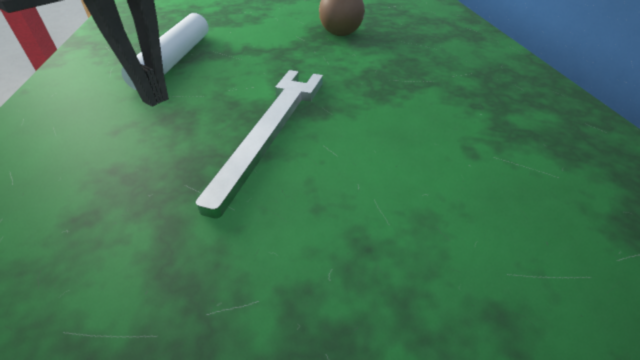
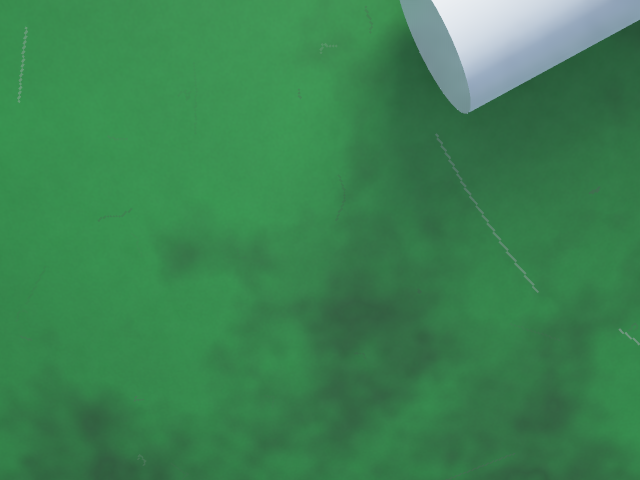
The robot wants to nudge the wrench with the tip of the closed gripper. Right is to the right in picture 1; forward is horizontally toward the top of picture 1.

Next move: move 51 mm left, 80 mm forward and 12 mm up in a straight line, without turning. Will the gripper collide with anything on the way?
No
